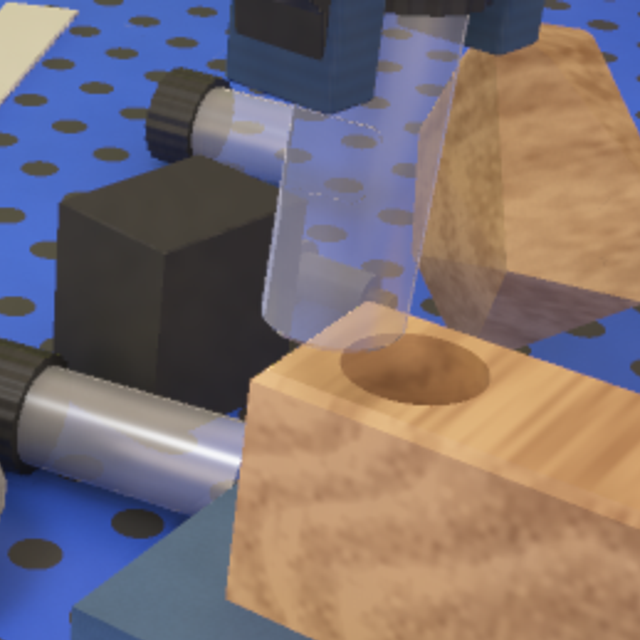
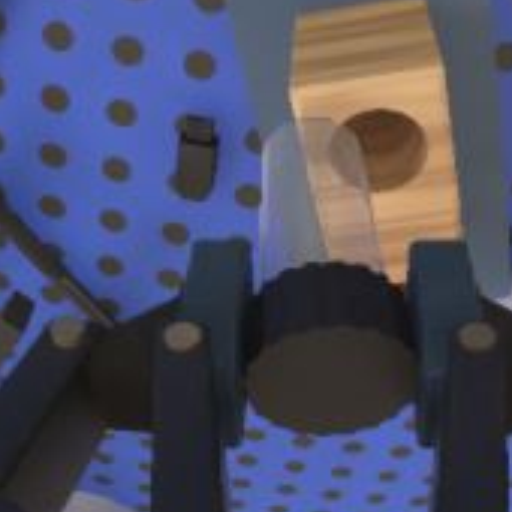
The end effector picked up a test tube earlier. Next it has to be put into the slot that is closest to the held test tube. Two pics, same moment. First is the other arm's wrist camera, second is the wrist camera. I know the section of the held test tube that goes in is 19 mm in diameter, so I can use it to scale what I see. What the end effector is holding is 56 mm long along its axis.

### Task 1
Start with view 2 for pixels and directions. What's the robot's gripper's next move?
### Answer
Tilt the test tube's back end 4° to the left, pivoting on its tip. Move the test tube 13 mm to the right and 5 mm further from the camera. Then guide it straight in.
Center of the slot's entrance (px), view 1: (414, 368)
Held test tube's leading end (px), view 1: (332, 324)
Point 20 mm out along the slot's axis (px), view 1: (438, 233)
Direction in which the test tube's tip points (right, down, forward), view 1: [-0.06, 0.84, 0.54]
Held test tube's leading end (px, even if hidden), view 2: (311, 157)
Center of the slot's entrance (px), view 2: (378, 152)
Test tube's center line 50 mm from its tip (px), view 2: (330, 354)
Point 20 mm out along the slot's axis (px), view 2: (384, 212)
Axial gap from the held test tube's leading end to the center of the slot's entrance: 9 mm
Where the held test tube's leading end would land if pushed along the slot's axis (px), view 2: (312, 131)
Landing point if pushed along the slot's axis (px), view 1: (323, 384)
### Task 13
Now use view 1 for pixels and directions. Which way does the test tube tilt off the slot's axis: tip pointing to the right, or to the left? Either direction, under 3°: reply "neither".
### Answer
neither
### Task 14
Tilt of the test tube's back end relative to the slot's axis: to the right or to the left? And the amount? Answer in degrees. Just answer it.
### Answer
Right, 2°
